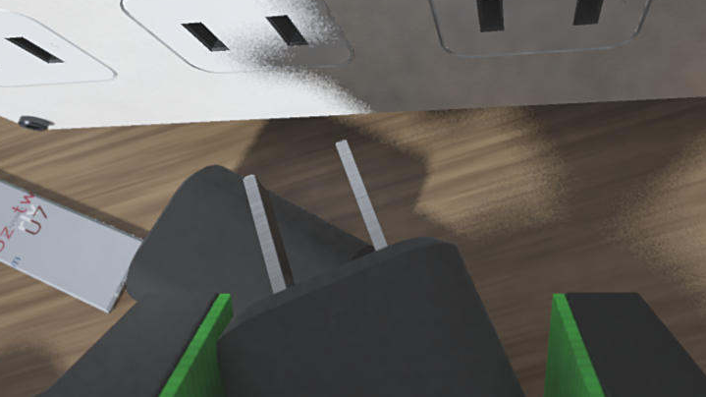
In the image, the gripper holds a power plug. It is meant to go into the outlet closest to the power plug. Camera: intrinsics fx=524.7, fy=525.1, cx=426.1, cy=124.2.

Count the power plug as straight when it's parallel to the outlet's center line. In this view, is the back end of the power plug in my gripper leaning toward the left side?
No
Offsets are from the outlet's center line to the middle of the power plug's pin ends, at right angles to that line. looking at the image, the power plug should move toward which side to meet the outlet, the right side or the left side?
the left side
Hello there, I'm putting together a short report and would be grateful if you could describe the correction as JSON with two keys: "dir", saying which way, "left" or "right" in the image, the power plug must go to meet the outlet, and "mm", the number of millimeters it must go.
{"dir": "left", "mm": 9.7}
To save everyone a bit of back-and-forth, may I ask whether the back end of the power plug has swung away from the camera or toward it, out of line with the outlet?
Toward
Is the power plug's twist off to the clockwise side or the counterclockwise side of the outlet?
clockwise
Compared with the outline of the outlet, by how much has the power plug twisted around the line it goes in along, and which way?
Clockwise, 9.0°.
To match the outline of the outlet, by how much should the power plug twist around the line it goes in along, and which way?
Anticlockwise, 9.0°.
